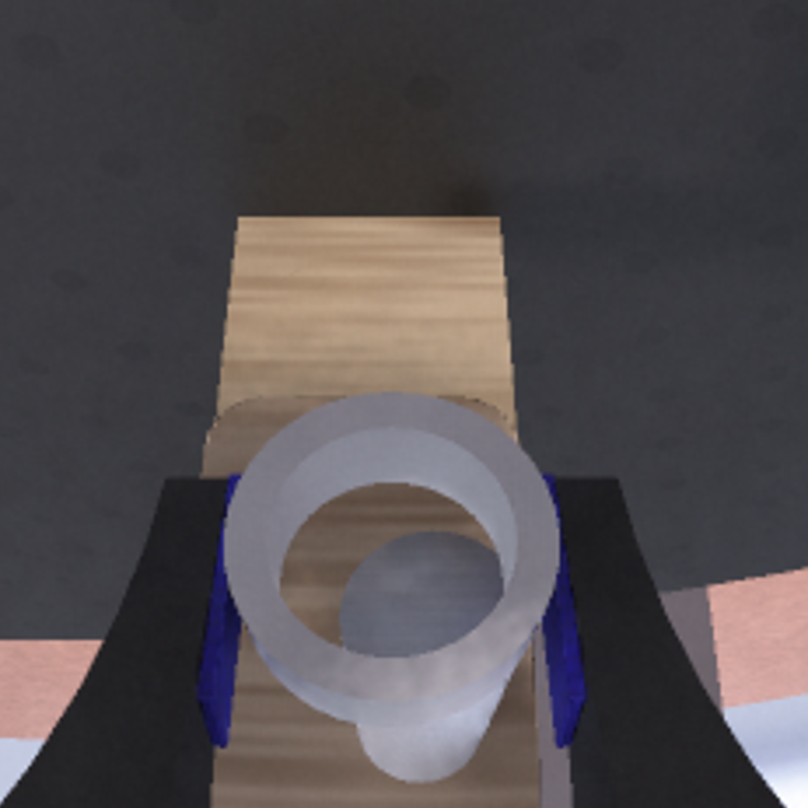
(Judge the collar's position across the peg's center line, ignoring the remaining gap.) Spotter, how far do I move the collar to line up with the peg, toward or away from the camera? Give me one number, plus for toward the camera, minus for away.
-1.4 mm
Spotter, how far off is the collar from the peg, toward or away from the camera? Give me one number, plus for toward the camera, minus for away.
+1.4 mm
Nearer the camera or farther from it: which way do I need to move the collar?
Farther from it.
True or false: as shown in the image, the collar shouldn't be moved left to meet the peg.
True
